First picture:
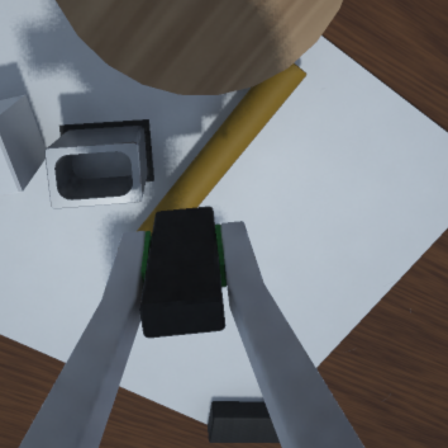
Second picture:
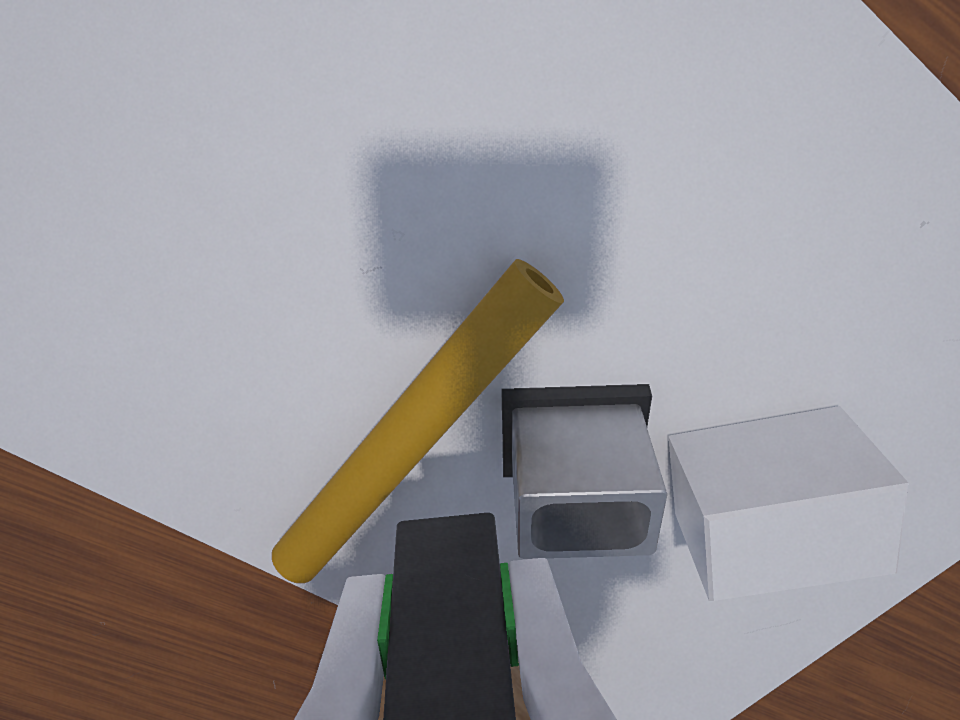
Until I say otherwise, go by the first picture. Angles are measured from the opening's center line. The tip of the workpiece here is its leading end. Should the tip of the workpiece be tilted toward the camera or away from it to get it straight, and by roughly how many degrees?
Away from the camera, 6.0°
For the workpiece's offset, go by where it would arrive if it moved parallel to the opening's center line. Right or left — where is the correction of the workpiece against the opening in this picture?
Left
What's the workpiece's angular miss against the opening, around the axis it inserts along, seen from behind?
2.6 degrees counterclockwise
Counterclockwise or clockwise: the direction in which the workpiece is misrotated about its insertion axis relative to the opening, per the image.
counterclockwise
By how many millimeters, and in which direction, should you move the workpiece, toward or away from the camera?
4.8 mm toward the camera
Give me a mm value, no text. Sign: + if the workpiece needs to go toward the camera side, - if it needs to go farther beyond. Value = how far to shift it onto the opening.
4.8
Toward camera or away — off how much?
4.8 mm away from the camera.
